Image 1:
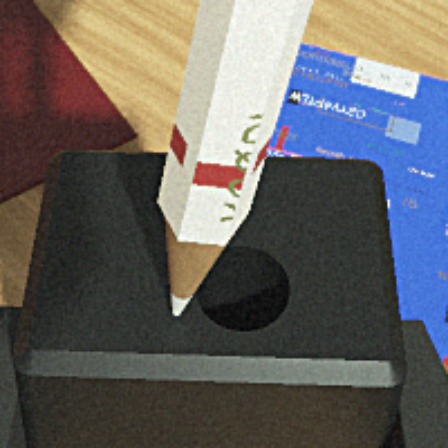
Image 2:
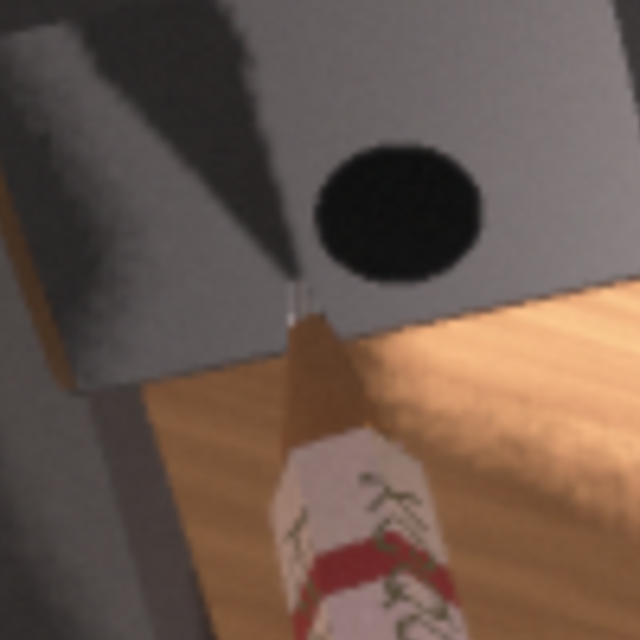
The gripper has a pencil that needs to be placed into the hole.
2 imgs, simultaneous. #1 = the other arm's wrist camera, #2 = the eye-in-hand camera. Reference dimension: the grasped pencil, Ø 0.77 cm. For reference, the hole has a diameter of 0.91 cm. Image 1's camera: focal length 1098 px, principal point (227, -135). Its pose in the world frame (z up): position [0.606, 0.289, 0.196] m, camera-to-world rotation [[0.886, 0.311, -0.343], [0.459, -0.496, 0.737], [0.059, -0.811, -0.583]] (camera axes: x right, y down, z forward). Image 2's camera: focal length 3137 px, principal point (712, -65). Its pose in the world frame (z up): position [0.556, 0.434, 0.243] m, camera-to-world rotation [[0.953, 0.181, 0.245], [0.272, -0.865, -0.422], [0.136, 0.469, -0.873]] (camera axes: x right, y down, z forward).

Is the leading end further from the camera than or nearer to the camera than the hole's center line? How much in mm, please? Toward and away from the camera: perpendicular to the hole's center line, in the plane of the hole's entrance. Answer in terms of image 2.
4.2 mm further

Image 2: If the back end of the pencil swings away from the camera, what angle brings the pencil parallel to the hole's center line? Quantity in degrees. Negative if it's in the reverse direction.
-1.4

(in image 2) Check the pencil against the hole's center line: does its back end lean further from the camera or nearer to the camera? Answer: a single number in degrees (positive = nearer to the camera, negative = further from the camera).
-1.4

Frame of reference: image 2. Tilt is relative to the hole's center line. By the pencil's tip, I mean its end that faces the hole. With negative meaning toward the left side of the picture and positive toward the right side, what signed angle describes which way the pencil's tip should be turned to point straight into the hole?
+8.3°

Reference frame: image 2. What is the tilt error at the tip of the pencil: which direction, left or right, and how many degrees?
Left, 8.3°

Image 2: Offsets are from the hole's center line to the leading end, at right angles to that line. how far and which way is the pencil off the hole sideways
5.3 mm left

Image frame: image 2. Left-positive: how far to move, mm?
-5.3 mm
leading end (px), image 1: (176, 311)
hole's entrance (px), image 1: (242, 287)
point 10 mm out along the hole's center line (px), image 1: (246, 222)
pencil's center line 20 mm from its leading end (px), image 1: (208, 186)
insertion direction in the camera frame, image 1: [-0.03, 0.81, 0.59]
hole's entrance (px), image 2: (399, 215)
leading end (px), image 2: (299, 284)
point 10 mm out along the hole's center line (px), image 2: (402, 325)
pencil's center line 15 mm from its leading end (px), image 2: (340, 461)
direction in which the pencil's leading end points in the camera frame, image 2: [-0.25, -0.49, 0.83]
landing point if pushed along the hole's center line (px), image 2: (299, 282)
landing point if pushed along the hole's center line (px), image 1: (176, 312)

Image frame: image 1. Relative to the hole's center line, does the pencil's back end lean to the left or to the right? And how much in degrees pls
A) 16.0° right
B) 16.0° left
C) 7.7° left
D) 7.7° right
D

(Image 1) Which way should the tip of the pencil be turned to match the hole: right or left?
Right
